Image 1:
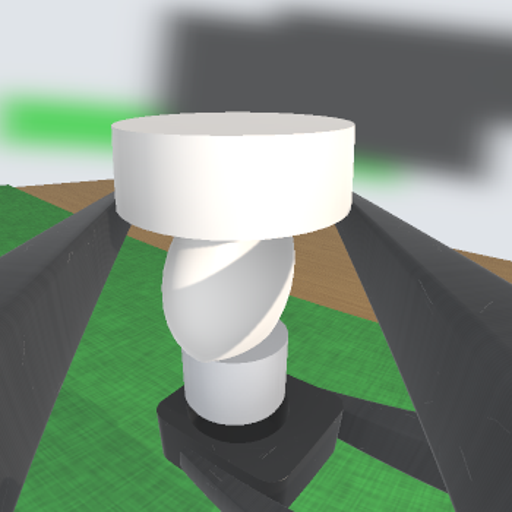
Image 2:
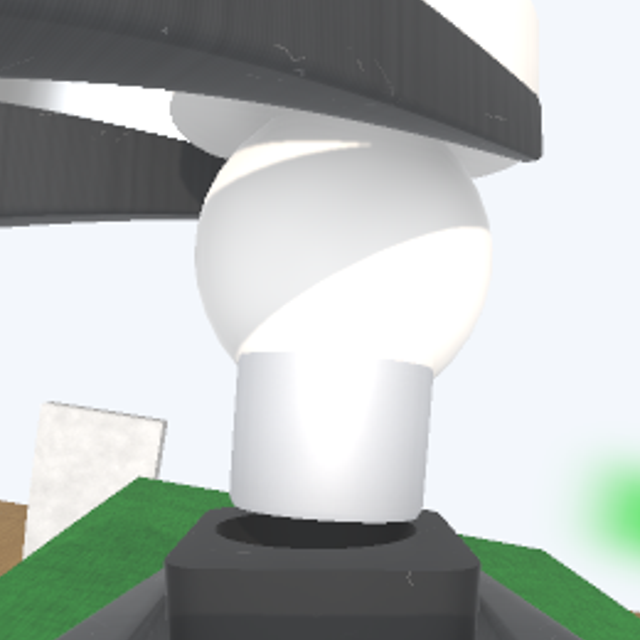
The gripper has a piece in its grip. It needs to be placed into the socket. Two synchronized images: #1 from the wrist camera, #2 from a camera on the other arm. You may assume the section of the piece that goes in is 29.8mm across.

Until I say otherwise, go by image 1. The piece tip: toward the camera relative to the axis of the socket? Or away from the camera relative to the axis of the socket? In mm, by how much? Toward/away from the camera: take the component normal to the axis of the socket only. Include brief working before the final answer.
Image 1: tip at (234,393), socket at (238,405)
Image 2: tip at (325,509), socket at (315,527)
Let g be the gap along the axis, d the offset away from image 1's camera, and s the offset to the right in image 1
s ≈ -1.0 mm
In image 1 it looks 3.5 mm out along the axis: 0.69 g + 0.72 d = 3.5
In image 2 it looks 2.8 mm out along the axis: 0.98 g + 0.11 d - 0.15 s = 2.8
Solving: g = 2.4 mm, d = 2.5 mm
Final answer: away, 2.5 mm
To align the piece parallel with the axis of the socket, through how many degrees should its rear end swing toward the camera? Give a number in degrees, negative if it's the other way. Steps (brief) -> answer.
If it were straight, the piece would be seen about 45° from end-on
It's seen about 50° from end-on
Its rear end leans 50 - 45 = 5° away from the camera, so its tip points toward the camera
Final answer: 5
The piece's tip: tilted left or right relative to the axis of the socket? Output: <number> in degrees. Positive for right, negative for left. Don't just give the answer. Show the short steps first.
Tip at (234,393)
50 mm back along its center line: (233,241)
If it were straight, that would be at (234,247)
The difference has a component of 1.2 px left
At about 4.0 px/mm, that's 1.2 / 4.0 = 0.3 mm
Its rear end leans asin(0.3 / 50) = 0° that way
Final answer: 0
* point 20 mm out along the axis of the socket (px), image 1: (238,355)
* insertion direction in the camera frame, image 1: [0.00, 0.97, 0.26]
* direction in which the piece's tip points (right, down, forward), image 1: [0.00, 0.98, 0.18]
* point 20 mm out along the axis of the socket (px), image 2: (316,394)
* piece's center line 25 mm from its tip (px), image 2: (337,347)
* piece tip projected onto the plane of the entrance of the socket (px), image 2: (325,524)
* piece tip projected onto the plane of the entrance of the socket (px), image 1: (234,399)
